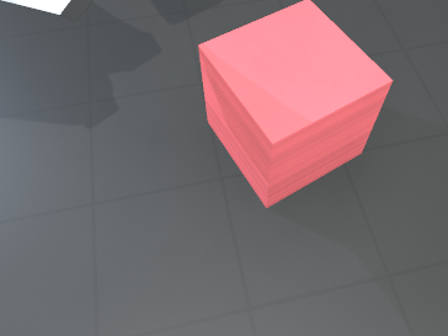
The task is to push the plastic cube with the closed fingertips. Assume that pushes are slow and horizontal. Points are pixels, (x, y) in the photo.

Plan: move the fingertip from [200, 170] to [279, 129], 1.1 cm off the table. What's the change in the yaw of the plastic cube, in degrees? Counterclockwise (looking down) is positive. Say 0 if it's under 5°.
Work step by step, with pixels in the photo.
In the photo, it goes mostly right.
The center of mass is at [287, 104]. Projected to the push's height, it's at [284, 124].
The push's line passes through the center of mass.
Pushing right, through the center of mass, slides it with almost no turn.
Answer: 0
